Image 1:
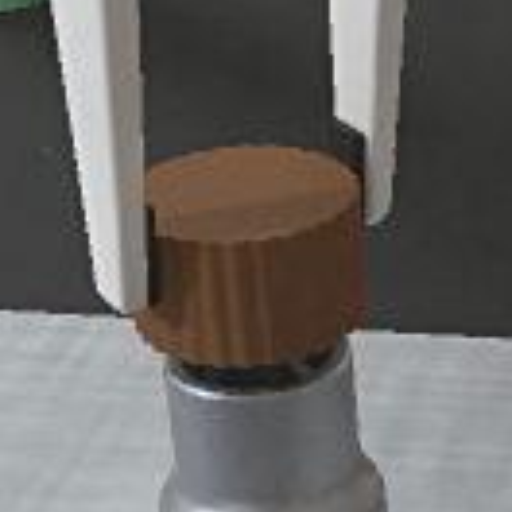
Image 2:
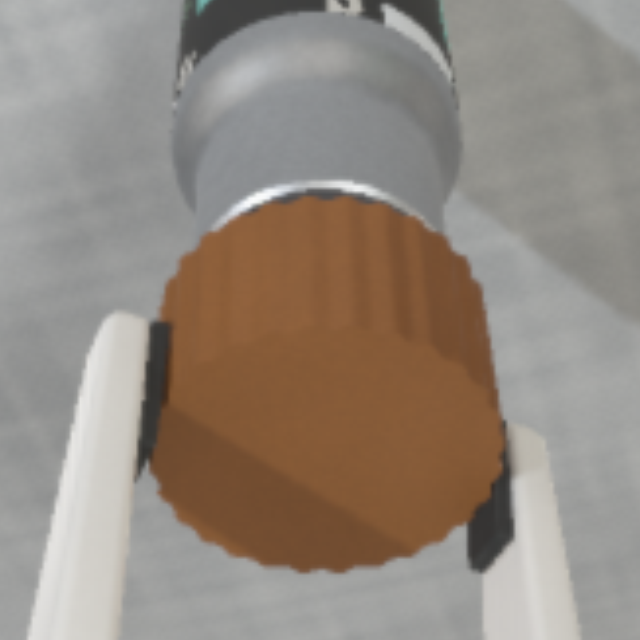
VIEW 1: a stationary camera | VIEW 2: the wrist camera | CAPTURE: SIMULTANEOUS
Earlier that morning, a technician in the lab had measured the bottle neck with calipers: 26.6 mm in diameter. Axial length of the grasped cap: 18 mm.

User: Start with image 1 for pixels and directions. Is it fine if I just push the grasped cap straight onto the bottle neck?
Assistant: Yes. It's lined up and straight, so push it straight on.
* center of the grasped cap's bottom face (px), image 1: [252, 312]
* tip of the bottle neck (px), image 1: [257, 351]
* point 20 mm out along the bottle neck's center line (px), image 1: [243, 221]
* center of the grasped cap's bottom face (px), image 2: [322, 326]
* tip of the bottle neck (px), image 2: [321, 289]
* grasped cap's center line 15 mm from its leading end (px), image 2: [325, 434]
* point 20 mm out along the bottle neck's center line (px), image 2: [325, 427]
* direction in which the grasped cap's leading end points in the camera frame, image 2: [0.00, -0.54, 0.84]
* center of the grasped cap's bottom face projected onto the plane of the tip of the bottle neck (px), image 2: [321, 287]
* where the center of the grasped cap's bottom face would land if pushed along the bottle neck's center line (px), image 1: [256, 351]
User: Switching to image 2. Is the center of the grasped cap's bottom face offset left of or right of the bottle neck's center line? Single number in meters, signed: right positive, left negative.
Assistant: 0.0000
